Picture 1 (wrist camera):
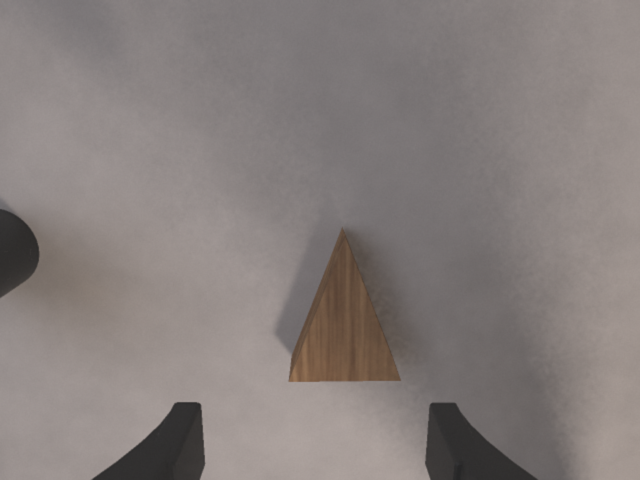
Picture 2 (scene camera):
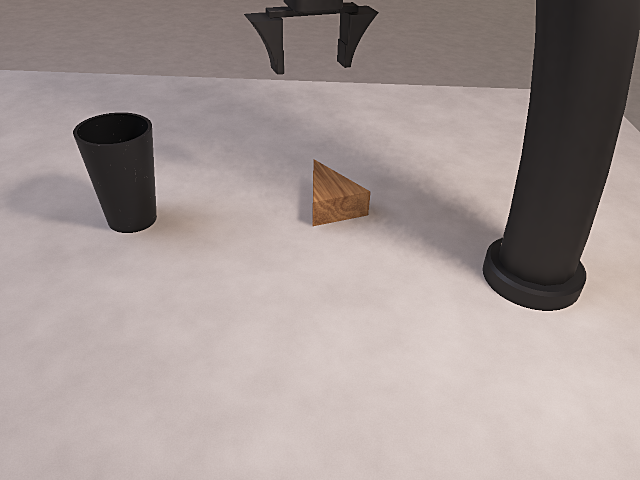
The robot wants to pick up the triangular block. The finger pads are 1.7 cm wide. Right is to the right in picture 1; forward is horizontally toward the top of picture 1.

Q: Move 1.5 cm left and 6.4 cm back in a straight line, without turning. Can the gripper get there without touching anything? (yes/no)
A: yes
